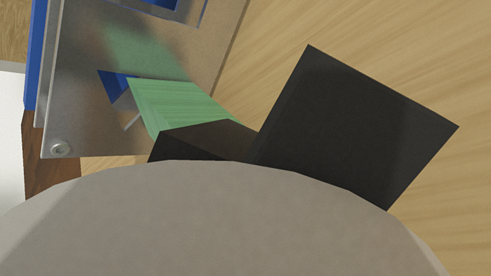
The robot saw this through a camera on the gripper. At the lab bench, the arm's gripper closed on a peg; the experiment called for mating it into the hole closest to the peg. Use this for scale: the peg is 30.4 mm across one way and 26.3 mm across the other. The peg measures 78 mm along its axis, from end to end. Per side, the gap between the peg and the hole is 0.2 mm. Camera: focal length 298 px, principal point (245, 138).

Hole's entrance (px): (133, 95)
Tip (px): (157, 99)
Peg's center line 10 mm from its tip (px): (169, 111)
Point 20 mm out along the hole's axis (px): (151, 122)
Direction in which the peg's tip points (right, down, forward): [-0.62, -0.54, 0.56]
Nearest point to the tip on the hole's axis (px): (135, 98)
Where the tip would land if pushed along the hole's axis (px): (155, 96)
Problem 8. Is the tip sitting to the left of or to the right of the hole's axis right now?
Right
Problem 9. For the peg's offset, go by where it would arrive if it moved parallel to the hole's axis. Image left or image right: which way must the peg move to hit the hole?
Image left
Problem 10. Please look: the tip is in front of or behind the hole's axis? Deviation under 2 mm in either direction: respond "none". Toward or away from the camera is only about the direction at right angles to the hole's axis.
Behind
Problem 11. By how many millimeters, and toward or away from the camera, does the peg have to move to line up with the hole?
6.1 mm toward the camera.
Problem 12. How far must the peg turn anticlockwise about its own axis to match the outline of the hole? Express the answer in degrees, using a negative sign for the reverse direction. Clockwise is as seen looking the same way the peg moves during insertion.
-2
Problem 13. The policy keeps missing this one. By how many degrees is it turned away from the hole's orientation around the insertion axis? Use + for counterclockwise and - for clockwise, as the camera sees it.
2°
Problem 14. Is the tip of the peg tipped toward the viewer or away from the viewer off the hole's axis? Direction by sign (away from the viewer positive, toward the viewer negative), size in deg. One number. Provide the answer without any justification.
-2
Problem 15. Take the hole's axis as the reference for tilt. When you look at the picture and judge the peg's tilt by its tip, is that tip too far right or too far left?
The tip is too far left.
